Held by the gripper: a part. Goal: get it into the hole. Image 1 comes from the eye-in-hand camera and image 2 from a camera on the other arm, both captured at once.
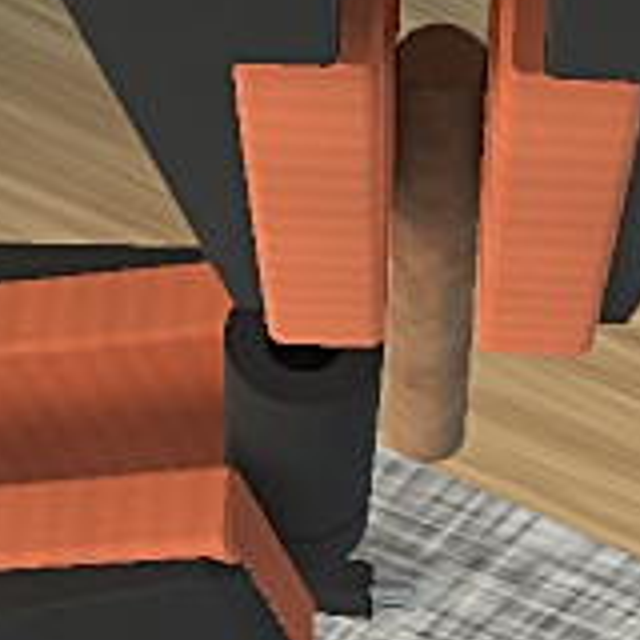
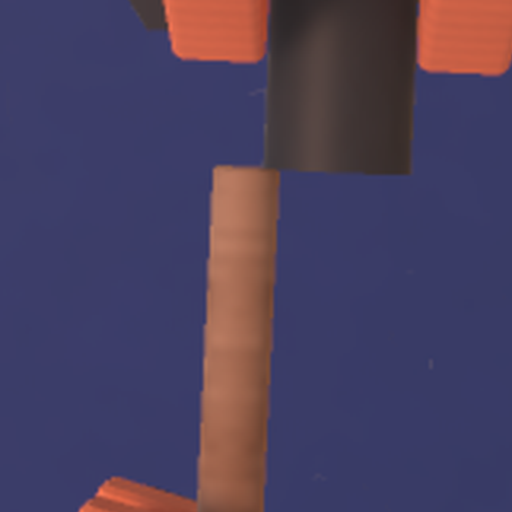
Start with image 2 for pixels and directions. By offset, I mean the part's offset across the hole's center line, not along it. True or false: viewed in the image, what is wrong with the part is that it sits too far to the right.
False
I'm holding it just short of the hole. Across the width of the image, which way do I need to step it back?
To the right.
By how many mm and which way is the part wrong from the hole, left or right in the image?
6.7 mm left
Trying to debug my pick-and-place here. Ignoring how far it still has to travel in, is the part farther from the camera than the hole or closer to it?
Farther
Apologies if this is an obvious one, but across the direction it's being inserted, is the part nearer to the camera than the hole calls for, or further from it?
further
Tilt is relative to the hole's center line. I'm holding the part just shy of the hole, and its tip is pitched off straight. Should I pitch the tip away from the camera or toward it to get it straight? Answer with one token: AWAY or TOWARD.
TOWARD
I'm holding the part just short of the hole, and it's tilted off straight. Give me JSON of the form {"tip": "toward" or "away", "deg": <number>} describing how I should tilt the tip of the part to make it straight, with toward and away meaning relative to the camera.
{"tip": "toward", "deg": 3}
